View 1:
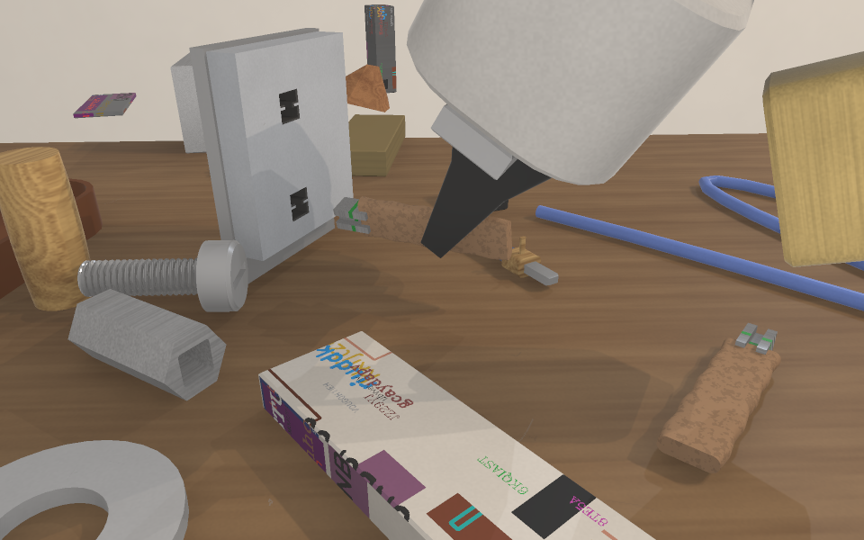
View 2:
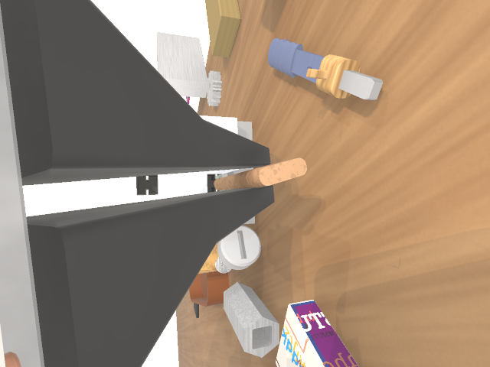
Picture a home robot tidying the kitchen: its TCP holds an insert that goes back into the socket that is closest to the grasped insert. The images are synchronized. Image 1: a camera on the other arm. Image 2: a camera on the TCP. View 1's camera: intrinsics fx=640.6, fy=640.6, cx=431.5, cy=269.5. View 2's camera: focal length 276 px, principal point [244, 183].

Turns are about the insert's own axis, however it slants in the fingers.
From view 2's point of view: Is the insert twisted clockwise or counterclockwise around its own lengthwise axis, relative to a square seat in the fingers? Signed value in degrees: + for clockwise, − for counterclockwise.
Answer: -9.5
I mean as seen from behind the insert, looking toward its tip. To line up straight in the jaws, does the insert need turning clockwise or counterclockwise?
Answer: Clockwise
